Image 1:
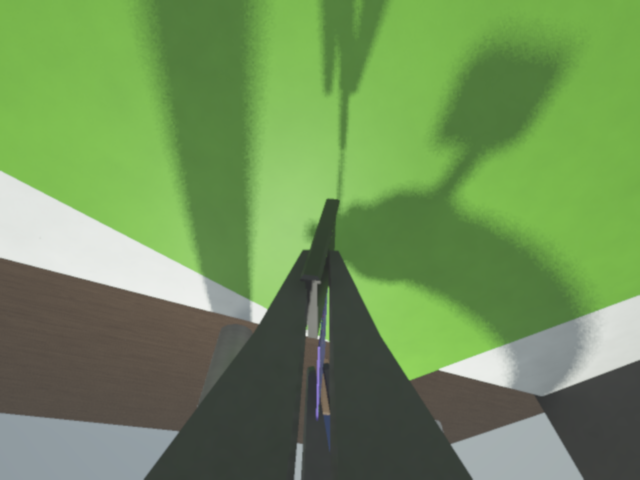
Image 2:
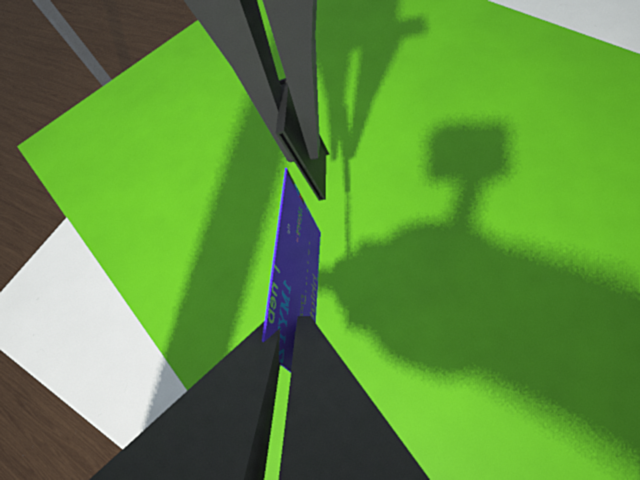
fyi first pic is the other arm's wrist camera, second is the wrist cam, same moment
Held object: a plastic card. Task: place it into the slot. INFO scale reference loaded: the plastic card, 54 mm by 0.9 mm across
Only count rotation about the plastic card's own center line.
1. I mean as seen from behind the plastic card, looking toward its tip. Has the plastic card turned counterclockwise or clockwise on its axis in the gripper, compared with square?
counterclockwise
